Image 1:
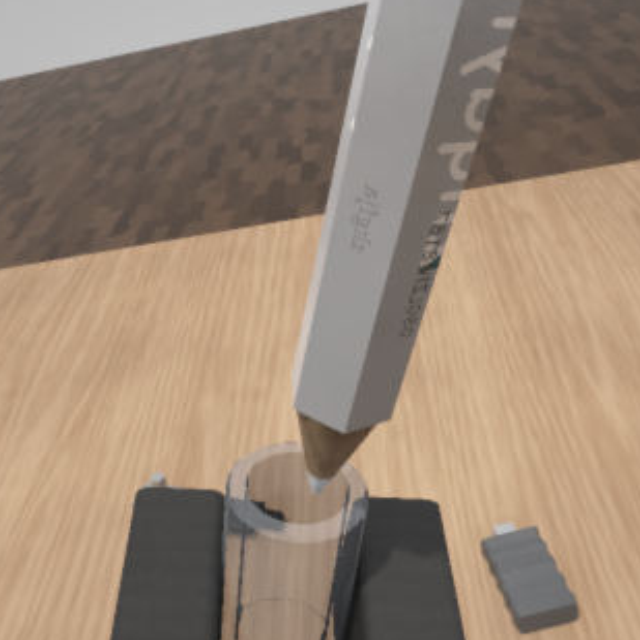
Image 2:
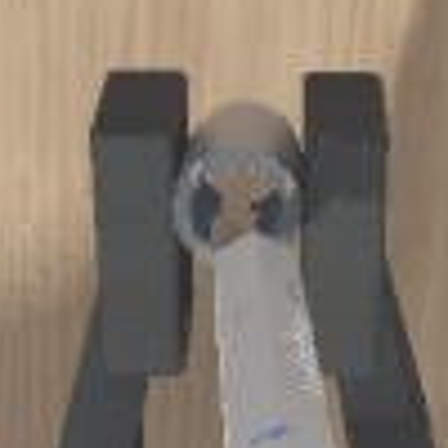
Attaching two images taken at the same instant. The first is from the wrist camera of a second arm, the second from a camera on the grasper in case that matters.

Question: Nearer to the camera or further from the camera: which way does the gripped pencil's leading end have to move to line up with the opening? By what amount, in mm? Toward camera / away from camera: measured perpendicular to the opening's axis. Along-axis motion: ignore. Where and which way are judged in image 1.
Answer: 2.0 mm further
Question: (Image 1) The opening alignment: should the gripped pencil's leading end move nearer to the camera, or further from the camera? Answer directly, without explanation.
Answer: Further
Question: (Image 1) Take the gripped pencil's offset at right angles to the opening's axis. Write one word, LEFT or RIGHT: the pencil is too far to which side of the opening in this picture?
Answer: RIGHT
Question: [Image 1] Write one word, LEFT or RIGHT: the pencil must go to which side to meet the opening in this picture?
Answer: LEFT
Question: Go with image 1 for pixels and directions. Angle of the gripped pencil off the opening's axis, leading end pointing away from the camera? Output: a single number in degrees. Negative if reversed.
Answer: 3
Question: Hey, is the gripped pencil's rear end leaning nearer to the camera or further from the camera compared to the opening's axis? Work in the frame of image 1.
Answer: Nearer
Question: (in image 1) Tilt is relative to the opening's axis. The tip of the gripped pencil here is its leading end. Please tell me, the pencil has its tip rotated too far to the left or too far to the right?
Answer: Too far to the left.
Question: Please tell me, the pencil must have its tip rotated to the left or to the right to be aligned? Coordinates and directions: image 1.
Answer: To the right.
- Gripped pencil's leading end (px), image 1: (316, 489)
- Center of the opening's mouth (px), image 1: (297, 486)
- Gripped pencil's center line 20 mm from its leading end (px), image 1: (359, 319)
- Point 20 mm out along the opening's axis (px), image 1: (318, 312)
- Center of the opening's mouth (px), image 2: (237, 212)
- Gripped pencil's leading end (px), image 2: (250, 235)
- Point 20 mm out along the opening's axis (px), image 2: (229, 265)
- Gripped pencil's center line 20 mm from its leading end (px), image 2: (259, 304)
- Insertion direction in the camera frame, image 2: [-0.03, -0.37, 0.93]
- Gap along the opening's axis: 1.6 mm
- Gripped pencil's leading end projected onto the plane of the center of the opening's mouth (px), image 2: (250, 231)
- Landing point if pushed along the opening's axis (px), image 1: (314, 502)
